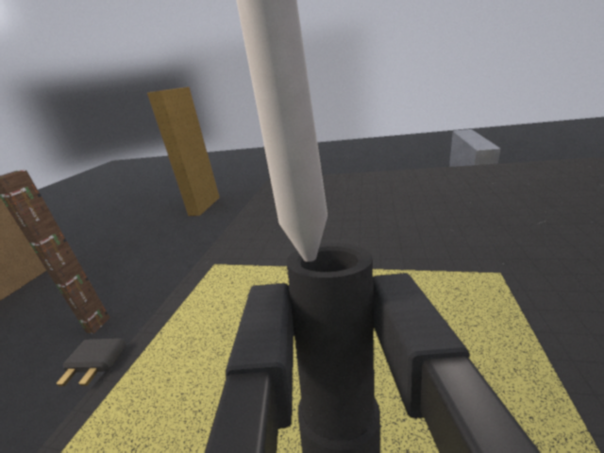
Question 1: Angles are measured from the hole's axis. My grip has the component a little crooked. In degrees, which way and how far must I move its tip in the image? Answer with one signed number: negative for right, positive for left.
4.5°
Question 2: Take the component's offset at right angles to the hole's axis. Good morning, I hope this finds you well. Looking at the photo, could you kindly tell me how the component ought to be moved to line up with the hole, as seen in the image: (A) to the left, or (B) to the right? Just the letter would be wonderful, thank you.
B
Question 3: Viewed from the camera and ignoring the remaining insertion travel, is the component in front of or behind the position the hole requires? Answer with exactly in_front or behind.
in_front
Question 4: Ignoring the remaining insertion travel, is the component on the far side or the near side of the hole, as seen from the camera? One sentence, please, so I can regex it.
It is on the near side.
